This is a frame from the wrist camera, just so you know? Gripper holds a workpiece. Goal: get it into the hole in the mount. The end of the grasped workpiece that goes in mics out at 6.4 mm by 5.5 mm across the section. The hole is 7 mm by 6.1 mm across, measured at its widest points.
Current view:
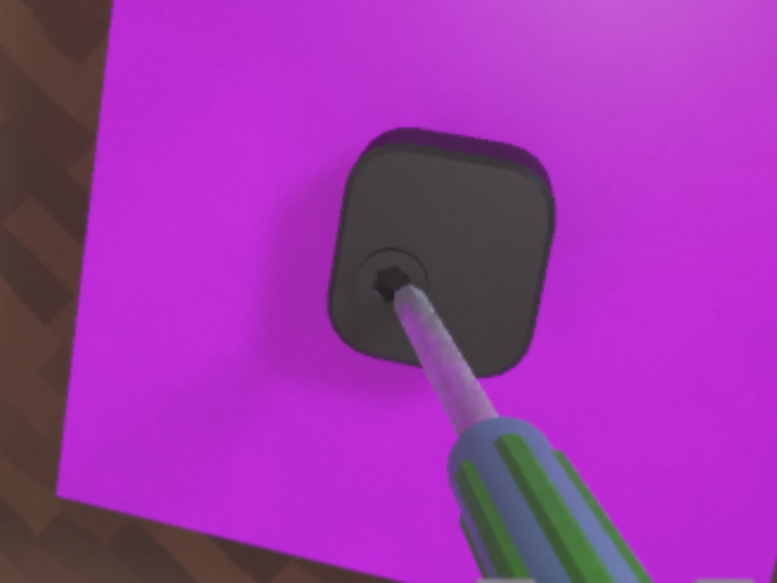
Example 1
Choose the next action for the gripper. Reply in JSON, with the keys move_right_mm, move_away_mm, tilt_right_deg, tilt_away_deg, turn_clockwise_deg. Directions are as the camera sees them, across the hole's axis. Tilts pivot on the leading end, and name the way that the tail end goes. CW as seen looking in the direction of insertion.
{"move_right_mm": -3.8, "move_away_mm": -0.6, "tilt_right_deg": -13, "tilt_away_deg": 4, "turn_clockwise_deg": 8}
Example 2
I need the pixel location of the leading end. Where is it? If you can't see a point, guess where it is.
x=408, y=299
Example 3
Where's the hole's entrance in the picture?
x=391, y=285
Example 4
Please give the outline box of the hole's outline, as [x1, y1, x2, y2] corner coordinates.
[374, 268, 408, 301]
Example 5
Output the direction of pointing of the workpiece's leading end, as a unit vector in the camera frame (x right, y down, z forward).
[0.00, -0.16, 0.99]
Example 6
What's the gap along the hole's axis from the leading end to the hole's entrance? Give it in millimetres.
3.8 mm
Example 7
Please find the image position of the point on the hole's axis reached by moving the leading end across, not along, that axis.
x=389, y=291
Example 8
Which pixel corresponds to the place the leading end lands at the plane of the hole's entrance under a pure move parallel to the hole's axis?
x=409, y=294
